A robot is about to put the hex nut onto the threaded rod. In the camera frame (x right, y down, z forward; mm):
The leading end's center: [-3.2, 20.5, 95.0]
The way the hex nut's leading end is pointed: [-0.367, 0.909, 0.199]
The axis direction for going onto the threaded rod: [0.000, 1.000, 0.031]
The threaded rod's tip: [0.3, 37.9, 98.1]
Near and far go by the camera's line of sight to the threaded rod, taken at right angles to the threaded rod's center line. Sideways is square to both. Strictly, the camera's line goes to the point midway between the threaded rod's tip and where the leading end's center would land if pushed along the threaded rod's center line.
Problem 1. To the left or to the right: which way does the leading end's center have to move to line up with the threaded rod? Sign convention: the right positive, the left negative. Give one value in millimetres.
3.5
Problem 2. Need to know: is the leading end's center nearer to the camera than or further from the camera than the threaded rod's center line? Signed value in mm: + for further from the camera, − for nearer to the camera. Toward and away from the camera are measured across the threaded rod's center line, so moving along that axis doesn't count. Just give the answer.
-2.5
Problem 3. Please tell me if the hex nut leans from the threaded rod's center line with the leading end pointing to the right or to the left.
Left
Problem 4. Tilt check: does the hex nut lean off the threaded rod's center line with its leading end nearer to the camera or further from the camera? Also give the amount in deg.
10.9° further
